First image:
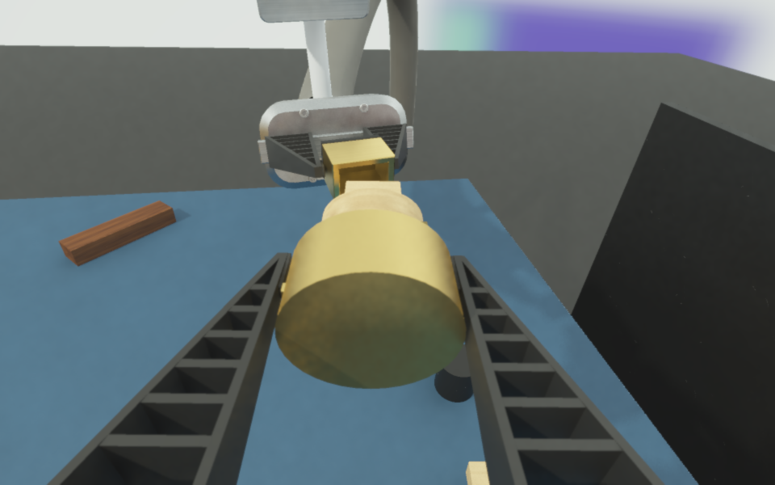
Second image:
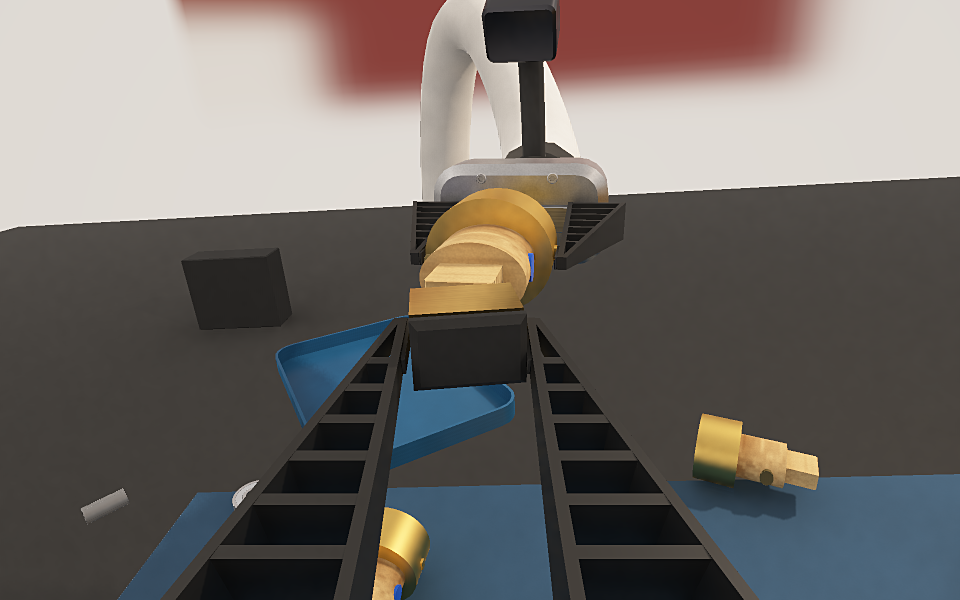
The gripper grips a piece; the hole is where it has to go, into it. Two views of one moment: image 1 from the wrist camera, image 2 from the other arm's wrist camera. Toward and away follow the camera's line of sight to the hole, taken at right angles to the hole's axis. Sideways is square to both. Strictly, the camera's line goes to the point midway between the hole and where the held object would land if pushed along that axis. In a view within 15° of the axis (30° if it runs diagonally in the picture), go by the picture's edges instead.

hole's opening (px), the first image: [364, 179]
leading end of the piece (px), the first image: [373, 193]
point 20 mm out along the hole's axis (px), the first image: [379, 204]
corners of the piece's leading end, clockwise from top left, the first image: [347, 180], [398, 181], [397, 205], [348, 205]
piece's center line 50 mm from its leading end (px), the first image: [371, 283]
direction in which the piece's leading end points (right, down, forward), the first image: [-0.01, -0.60, 0.80]
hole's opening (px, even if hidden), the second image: [461, 315]
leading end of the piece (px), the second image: [458, 300]
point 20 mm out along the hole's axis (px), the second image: [456, 291]
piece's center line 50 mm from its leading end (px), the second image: [490, 254]
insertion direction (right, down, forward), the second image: [0.10, 0.33, -0.94]
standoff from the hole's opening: 11.8 mm
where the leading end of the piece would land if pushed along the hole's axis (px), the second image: [461, 315]
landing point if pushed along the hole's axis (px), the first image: [364, 179]
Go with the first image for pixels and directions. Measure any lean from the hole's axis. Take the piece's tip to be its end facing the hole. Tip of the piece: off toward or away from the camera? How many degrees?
Away, 8°
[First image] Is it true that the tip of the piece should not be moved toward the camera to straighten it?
No
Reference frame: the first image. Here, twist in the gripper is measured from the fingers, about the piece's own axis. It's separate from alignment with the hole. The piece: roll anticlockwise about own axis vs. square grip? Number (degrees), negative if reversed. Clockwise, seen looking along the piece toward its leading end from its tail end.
0
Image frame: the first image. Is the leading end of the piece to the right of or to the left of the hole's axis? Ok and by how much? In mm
0.0 mm
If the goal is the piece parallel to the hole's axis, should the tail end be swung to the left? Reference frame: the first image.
no
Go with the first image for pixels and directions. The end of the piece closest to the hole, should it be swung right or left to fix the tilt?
It should be swung left.
